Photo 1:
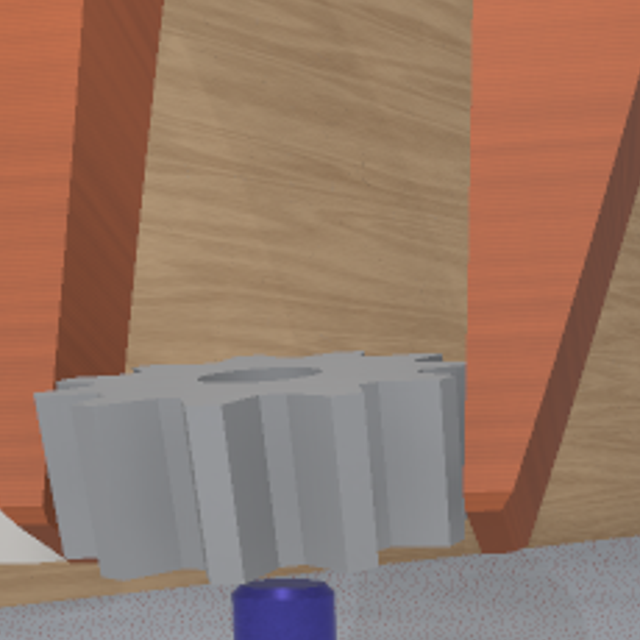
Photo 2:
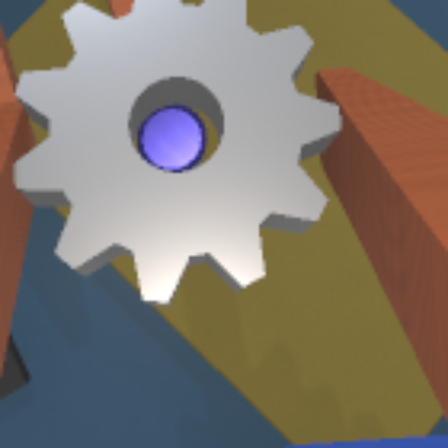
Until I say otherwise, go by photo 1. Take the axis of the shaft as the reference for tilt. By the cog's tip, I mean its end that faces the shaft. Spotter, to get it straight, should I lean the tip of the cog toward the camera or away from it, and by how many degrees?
Toward the camera, 8.3°

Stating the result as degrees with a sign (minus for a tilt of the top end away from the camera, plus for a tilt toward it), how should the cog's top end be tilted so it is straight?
-8.3°

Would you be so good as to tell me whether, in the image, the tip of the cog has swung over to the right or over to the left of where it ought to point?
It has swung 4.5° over to the right.

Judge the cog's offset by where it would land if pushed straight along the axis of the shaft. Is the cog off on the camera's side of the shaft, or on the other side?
the other side
